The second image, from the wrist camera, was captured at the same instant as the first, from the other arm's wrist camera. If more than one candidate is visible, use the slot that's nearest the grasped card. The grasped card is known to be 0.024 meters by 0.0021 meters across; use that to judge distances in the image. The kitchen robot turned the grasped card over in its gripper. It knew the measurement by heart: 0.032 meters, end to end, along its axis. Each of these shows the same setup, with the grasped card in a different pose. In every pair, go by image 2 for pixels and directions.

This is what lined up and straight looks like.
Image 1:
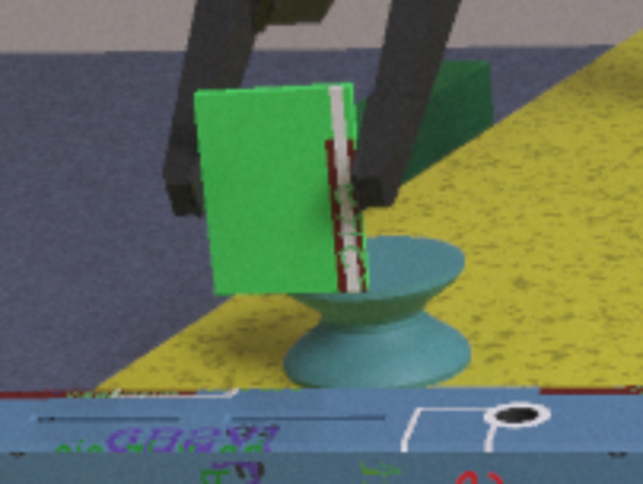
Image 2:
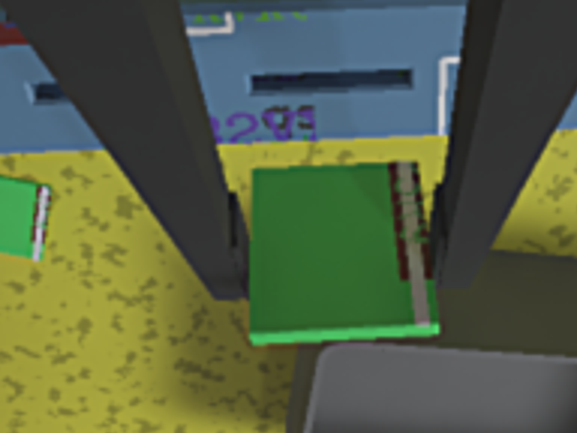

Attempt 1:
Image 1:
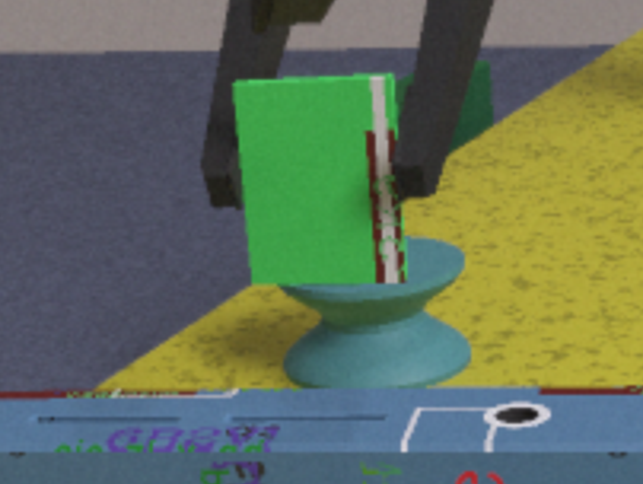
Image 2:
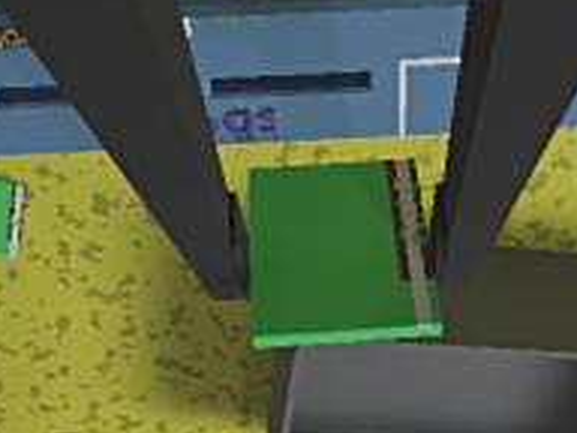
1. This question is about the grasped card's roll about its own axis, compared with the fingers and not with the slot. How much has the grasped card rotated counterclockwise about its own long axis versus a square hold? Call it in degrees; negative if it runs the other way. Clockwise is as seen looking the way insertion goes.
0
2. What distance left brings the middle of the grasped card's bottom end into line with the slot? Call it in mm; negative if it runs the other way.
5.7
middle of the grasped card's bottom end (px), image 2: (332, 167)
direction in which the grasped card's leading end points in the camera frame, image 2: [-0.10, -0.82, 0.57]

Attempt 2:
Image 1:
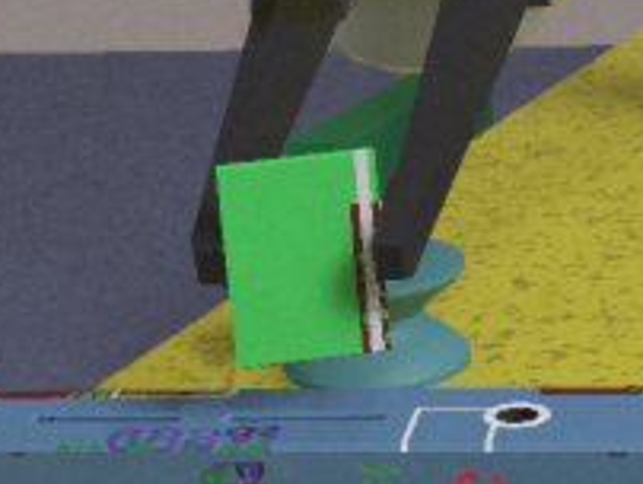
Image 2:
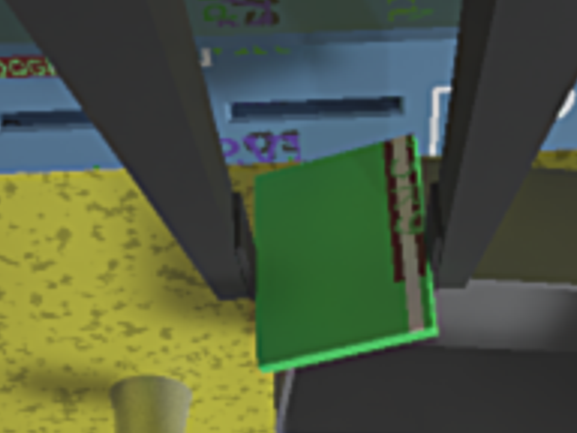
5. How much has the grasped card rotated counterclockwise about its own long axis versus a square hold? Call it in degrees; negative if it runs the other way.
18
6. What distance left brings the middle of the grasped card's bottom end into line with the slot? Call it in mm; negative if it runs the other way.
2.3
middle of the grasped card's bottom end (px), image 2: (334, 158)
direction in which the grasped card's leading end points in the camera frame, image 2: [-0.08, -0.89, 0.44]

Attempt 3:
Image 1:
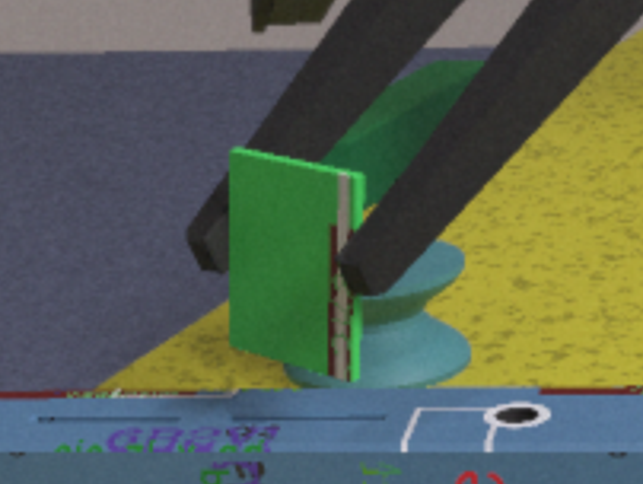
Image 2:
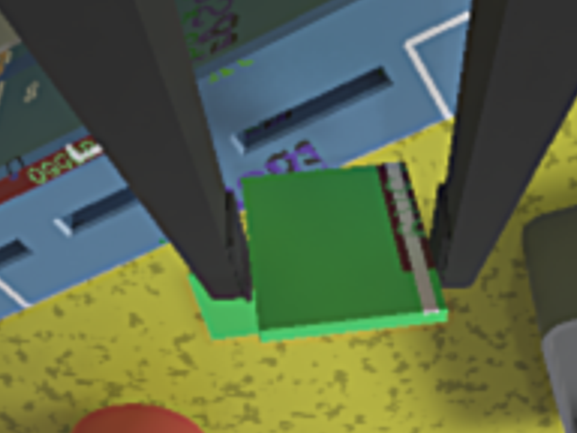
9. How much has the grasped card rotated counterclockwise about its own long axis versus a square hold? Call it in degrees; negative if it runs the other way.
0
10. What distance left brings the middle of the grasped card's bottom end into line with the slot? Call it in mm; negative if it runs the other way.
1.8
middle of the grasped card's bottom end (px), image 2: (324, 174)
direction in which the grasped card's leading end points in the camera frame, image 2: [-0.17, -0.76, 0.63]

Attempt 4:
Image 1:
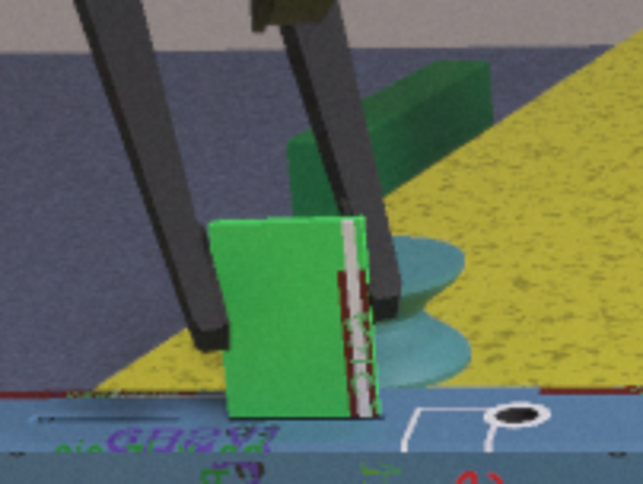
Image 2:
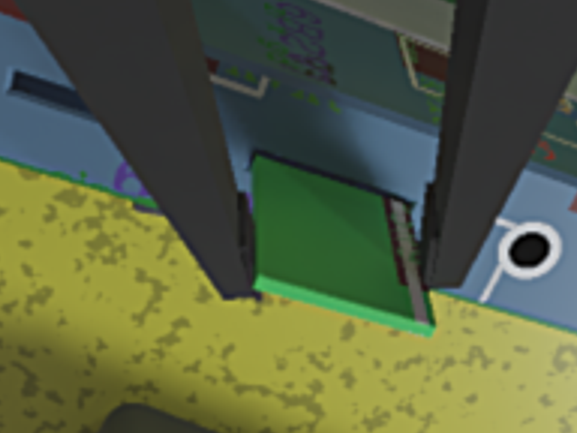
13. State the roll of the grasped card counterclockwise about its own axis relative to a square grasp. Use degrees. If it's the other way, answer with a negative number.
-24
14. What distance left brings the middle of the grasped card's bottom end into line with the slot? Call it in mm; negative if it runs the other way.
0.0
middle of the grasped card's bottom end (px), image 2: (332, 186)
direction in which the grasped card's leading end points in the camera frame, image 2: [-0.12, -0.65, 0.75]
